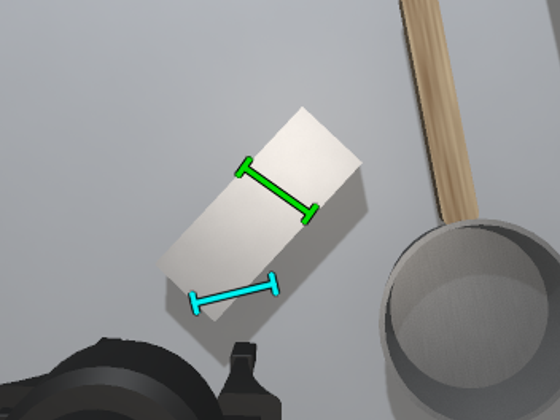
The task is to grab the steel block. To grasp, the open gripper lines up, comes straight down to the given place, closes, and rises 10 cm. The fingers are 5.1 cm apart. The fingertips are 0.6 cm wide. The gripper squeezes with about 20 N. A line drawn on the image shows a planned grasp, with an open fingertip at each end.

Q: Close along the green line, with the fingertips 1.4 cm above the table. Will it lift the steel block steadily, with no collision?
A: No
